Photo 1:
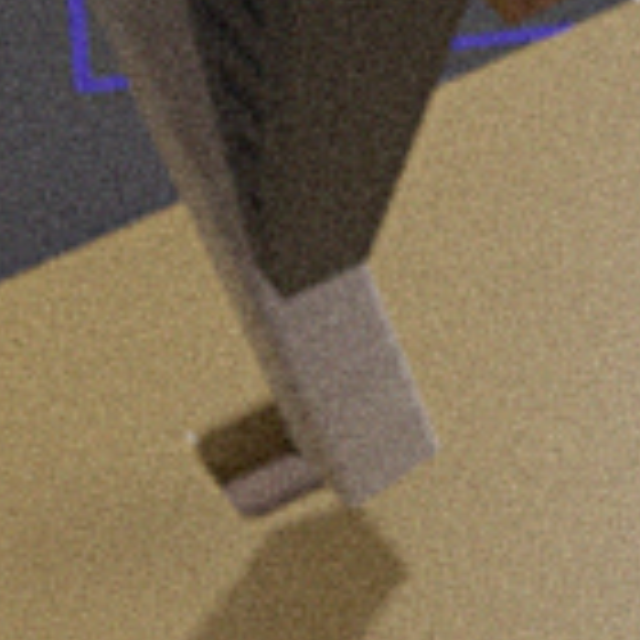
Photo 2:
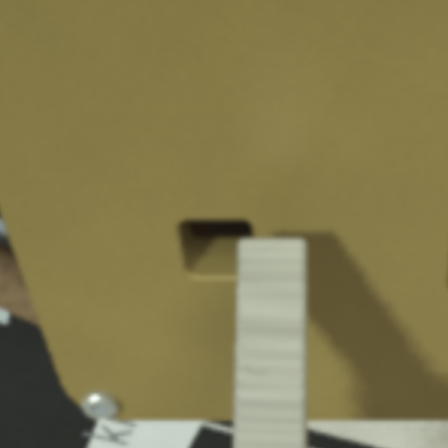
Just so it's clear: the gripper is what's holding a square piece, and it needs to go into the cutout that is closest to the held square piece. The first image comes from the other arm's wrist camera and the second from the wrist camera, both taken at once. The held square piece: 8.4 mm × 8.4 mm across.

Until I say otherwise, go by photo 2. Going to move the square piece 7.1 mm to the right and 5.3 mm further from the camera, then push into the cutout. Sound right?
No. That move goes the wrong way. Tilt the square piece's back end 12.6° nearer to the camera, pivoting on its leading end. Move the square piece 7.1 mm to the left and 5.3 mm further from the camera. Then guide it straight in.
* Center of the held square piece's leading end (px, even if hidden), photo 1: (367, 447)
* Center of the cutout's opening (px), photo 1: (270, 453)
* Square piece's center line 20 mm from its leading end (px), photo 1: (301, 293)
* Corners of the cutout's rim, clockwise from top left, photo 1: (184, 438), (293, 387), (356, 467), (245, 522)
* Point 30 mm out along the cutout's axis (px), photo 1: (240, 175)
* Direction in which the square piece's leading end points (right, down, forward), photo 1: [0.24, 0.61, 0.76]
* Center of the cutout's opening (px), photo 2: (218, 250)
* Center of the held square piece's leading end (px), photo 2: (273, 255)
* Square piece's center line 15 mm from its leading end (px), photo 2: (272, 361)
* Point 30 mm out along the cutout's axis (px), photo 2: (203, 430)
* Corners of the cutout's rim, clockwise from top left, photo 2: (177, 221), (252, 221), (256, 277), (186, 277)
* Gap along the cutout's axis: 5.6 mm
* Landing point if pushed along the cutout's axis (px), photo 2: (275, 224)
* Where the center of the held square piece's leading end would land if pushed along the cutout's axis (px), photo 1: (371, 496)
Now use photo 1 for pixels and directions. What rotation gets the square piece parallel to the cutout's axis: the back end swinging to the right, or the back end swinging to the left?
Right
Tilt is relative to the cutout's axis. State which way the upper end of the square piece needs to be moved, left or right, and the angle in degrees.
Right, 11.2 degrees
